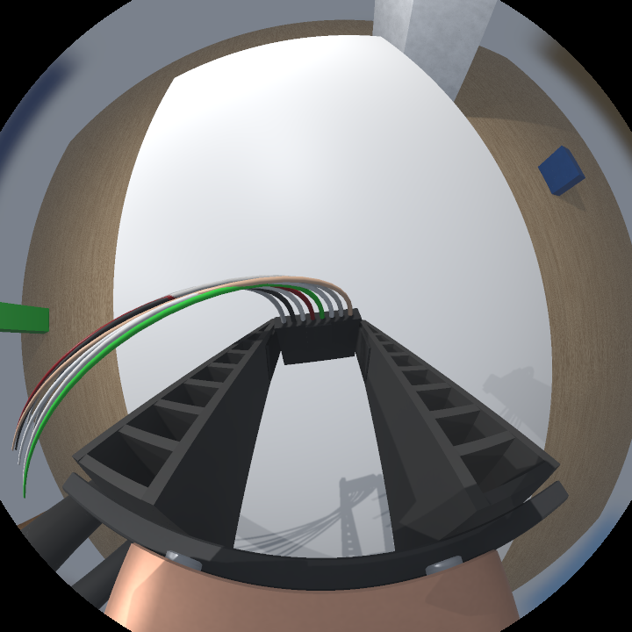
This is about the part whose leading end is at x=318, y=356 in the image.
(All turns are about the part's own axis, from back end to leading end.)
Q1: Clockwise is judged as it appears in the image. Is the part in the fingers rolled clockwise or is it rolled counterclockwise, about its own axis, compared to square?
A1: counterclockwise

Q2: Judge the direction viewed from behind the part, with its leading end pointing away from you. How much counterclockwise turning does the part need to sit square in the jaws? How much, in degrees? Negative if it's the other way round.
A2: -9

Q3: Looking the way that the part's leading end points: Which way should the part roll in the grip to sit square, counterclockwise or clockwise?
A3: clockwise
